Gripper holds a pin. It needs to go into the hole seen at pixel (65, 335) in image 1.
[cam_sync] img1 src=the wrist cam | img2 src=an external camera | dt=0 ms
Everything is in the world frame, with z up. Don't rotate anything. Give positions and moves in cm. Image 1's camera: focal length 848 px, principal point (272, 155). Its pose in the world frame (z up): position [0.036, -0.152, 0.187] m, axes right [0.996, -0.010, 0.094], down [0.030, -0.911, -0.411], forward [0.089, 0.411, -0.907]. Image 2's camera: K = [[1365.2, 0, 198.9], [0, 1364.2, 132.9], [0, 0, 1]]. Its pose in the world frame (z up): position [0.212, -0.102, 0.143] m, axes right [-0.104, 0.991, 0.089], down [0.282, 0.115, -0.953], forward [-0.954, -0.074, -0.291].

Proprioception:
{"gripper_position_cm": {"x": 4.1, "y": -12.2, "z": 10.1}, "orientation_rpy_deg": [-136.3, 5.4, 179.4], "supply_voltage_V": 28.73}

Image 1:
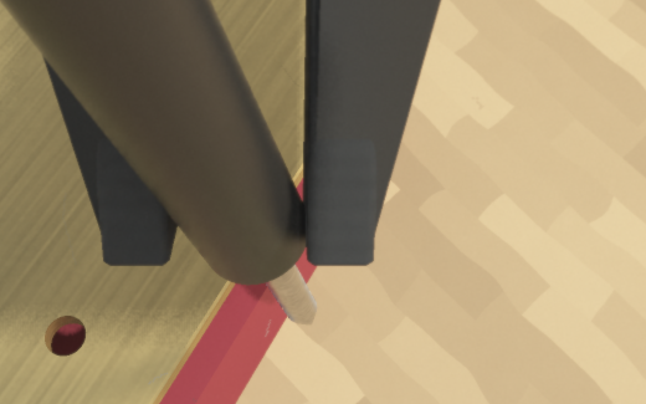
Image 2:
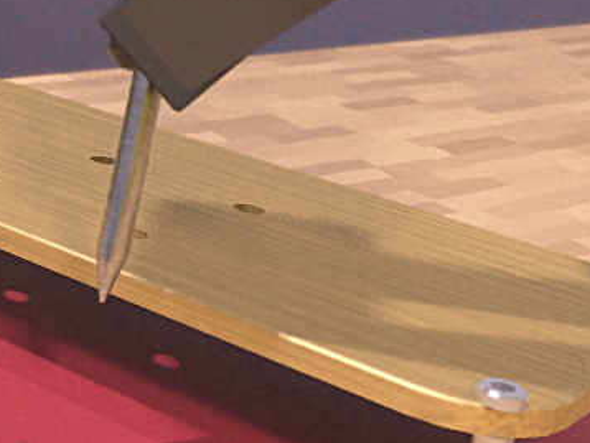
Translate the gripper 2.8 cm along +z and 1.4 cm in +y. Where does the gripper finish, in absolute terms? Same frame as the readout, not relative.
{"x": 4.1, "y": -10.8, "z": 12.9}
